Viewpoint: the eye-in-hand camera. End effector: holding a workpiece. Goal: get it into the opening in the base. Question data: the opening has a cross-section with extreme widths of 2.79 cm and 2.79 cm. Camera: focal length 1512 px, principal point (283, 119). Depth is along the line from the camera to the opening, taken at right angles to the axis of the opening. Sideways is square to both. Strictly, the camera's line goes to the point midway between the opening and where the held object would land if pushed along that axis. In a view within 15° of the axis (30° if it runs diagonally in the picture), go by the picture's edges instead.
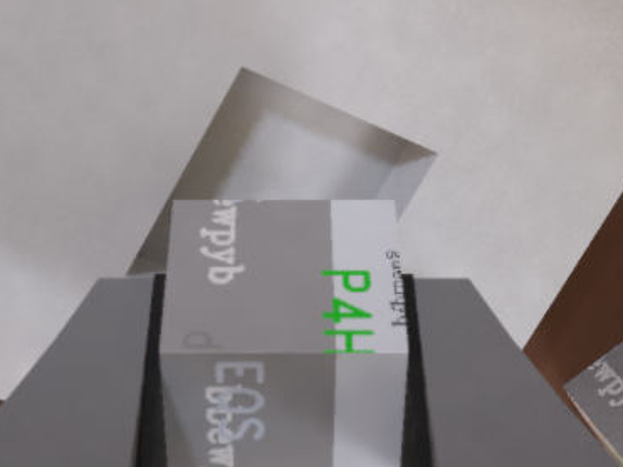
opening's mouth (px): (284, 213)
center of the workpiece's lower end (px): (283, 281)
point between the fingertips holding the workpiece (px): (283, 325)
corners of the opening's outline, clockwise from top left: (241, 66), (438, 153), (323, 346), (125, 275)
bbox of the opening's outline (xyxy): [125, 66, 438, 346]
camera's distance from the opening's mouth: 17.6 cm
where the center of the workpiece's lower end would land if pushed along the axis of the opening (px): (263, 248)

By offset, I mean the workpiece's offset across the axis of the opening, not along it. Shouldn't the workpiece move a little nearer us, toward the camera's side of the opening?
Yes

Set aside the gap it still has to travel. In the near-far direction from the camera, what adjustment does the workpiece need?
Move it nearer the camera.

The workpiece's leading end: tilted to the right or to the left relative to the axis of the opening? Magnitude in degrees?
right, 21°

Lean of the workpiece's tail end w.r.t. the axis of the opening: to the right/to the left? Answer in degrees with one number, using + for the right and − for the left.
-21

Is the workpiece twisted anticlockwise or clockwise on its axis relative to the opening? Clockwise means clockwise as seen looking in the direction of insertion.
anticlockwise

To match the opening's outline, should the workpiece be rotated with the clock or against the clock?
with

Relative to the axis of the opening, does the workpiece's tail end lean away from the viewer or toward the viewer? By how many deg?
away, 3°

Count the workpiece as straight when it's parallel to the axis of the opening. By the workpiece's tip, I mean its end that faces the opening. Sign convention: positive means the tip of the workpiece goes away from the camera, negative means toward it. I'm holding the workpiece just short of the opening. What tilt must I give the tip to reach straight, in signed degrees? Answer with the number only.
3

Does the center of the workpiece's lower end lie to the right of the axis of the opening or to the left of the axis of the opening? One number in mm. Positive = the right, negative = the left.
-4.3

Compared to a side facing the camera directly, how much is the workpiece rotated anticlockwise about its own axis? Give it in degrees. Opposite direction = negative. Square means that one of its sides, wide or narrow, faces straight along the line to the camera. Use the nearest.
0
